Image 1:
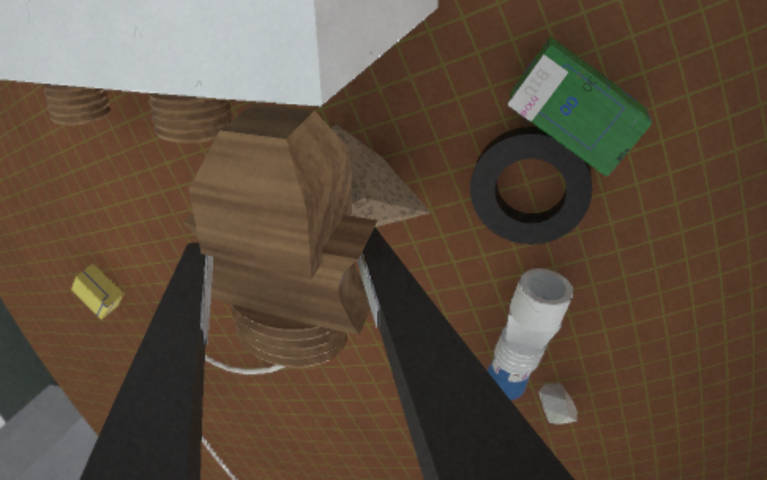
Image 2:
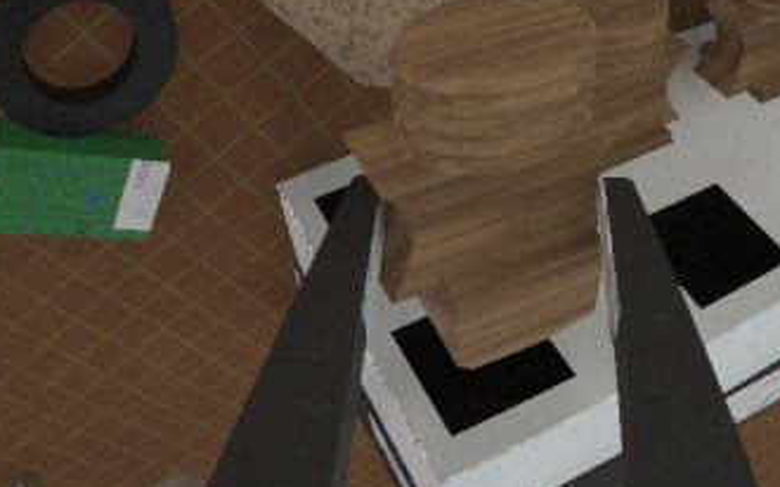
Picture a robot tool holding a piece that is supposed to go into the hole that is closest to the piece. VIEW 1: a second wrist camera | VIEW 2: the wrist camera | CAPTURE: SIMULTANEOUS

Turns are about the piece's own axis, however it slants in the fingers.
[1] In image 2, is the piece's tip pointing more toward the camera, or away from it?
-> away
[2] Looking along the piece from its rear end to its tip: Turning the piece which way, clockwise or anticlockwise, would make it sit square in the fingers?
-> clockwise
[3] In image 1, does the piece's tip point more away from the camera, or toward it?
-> toward
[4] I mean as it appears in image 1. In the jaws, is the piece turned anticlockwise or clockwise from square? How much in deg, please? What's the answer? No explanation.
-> 28° clockwise
